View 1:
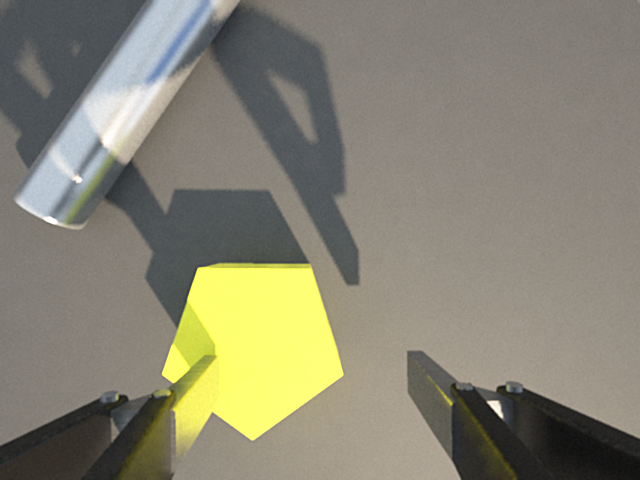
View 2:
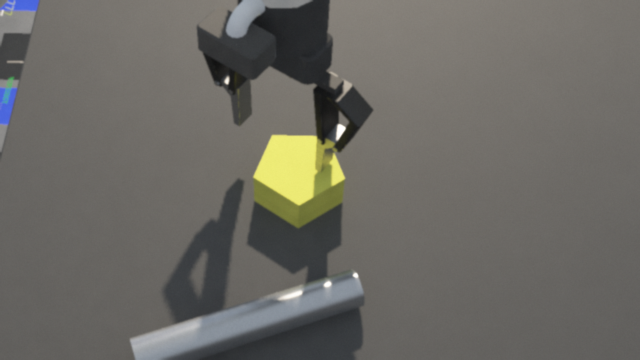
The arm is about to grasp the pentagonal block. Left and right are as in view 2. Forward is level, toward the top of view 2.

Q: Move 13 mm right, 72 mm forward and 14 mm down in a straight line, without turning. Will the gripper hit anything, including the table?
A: Yes
